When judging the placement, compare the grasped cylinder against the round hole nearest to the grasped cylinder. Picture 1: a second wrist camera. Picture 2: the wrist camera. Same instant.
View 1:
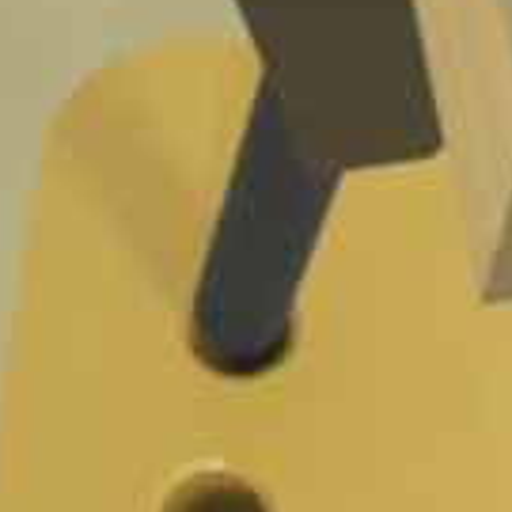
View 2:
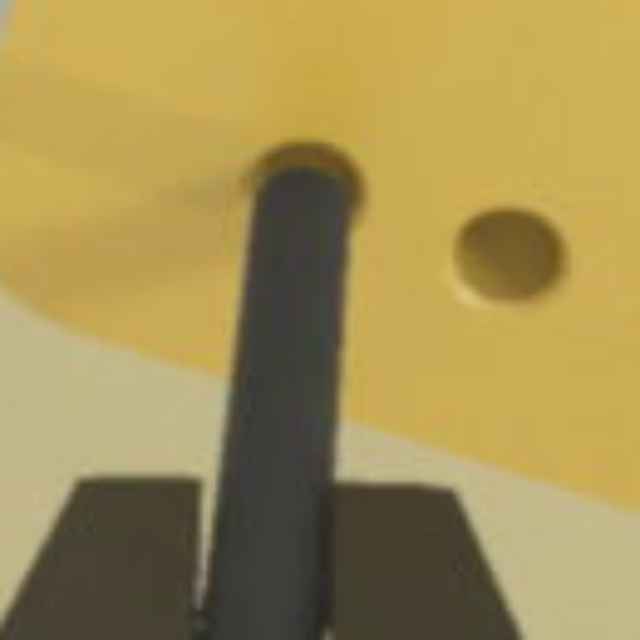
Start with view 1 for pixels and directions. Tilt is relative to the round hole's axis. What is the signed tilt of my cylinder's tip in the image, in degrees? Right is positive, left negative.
-8°
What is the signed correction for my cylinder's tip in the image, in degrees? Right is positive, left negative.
8°
